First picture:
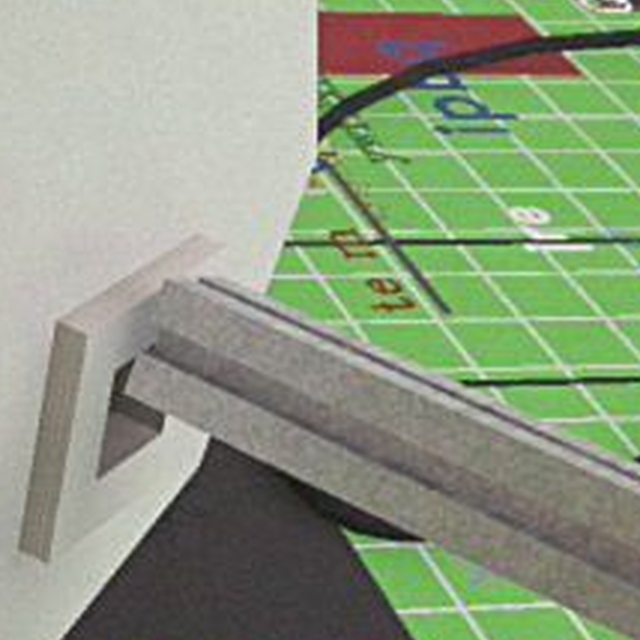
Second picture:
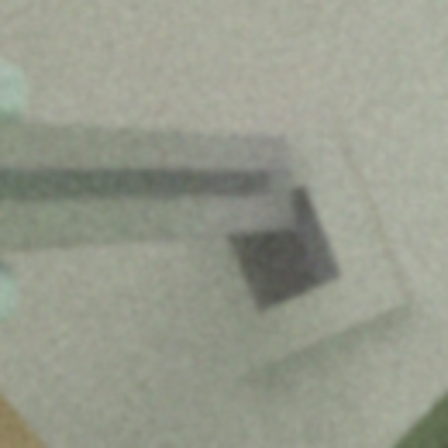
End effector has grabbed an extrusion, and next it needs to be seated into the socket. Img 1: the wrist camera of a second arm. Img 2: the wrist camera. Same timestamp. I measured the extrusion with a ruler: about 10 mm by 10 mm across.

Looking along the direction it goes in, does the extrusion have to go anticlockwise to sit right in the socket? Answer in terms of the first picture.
Yes
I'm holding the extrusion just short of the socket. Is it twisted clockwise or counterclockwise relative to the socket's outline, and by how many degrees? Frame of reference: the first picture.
Clockwise, 19 degrees.
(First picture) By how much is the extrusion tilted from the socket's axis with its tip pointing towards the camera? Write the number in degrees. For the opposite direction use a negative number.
0
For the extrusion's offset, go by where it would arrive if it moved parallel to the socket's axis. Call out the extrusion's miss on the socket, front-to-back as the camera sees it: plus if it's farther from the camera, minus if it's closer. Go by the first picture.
-3.9 mm
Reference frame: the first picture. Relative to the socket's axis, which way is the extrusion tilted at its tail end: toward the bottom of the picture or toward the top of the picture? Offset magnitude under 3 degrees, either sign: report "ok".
ok
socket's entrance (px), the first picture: [139, 403]
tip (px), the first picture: [171, 332]
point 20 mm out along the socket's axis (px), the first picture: [351, 503]
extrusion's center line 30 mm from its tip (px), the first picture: [504, 488]
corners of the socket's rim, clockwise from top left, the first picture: [114, 370], [183, 324], [162, 433], [94, 482]
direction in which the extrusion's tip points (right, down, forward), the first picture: [-0.78, -0.36, 0.50]
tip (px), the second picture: [251, 187]
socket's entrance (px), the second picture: [281, 249]
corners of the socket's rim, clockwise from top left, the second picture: [222, 224], [304, 184], [342, 275], [258, 313]
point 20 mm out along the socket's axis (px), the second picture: [200, 255]
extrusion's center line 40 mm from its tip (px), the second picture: [56, 190]
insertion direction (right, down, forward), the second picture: [0.49, -0.06, 0.87]
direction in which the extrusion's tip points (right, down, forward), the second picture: [0.50, -0.08, 0.86]
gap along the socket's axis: 1.6 mm
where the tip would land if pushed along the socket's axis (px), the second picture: [257, 187]
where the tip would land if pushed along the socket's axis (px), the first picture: [154, 325]
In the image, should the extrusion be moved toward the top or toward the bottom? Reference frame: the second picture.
Bottom
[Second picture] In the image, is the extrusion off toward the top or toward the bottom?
Top
